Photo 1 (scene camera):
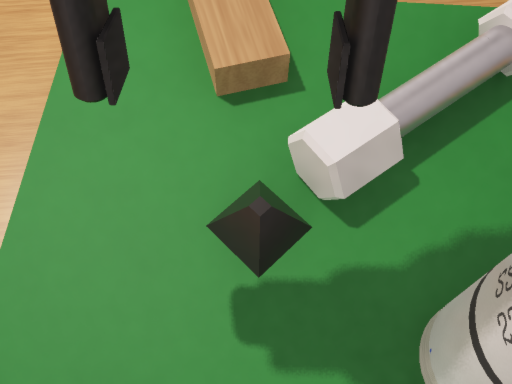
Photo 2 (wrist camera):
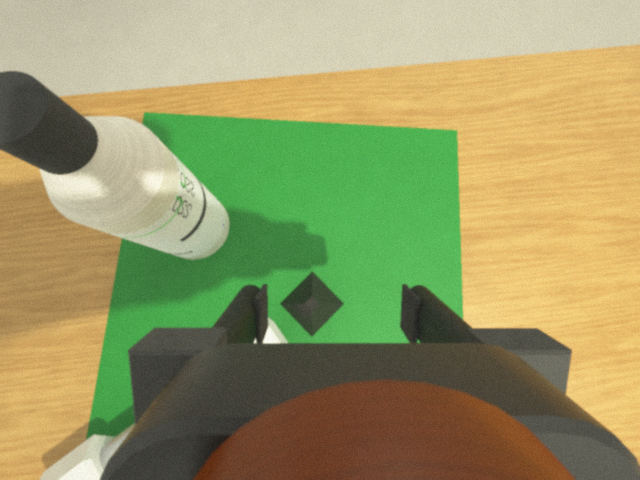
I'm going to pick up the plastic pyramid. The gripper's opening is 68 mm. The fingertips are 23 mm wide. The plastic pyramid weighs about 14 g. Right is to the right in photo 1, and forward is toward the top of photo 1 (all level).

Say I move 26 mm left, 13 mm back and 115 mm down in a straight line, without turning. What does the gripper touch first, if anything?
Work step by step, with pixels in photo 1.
Path of the gripper's tip: (227, 88) to (183, 251)
Height above the table: 112 mm to -4 mm
After 86 mm, a finger hits the plastic pyramid at (268, 204).
Answer: The plastic pyramid
